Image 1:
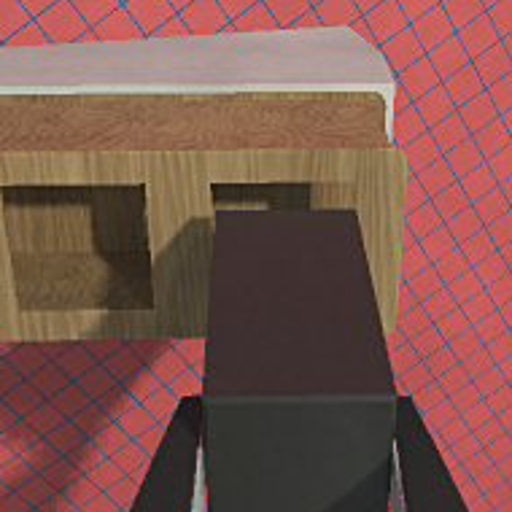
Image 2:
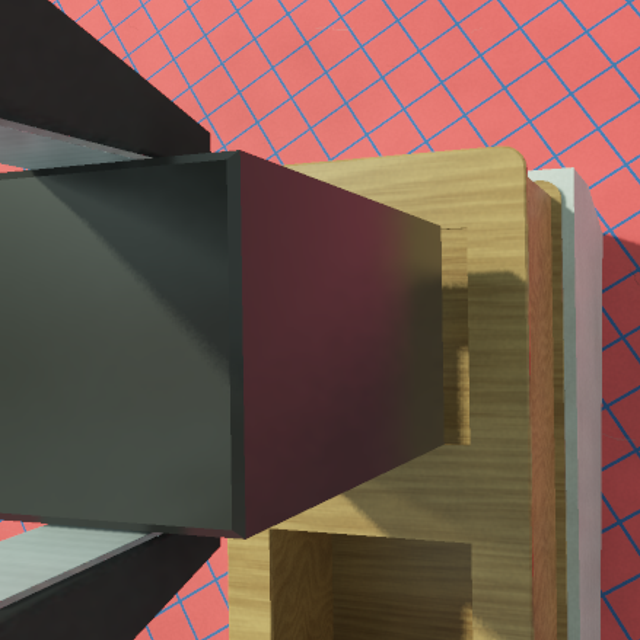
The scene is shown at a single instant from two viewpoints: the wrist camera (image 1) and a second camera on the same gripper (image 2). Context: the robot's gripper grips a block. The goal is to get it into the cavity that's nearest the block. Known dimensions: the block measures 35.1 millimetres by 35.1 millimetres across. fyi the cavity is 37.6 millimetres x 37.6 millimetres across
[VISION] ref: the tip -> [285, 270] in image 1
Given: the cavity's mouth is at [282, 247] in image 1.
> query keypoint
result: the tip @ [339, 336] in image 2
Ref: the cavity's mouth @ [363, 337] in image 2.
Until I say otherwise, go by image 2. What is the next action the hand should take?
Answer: It's lined up and straight, so push it straight in.
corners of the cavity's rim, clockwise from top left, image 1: [210, 183], [354, 181], [349, 306], [215, 308]
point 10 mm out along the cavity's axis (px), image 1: [283, 264]
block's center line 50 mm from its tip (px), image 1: [292, 379]
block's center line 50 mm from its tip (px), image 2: [213, 340]
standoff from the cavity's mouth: 13 mm
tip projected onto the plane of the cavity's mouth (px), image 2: [363, 335]
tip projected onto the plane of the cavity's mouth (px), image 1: [283, 247]
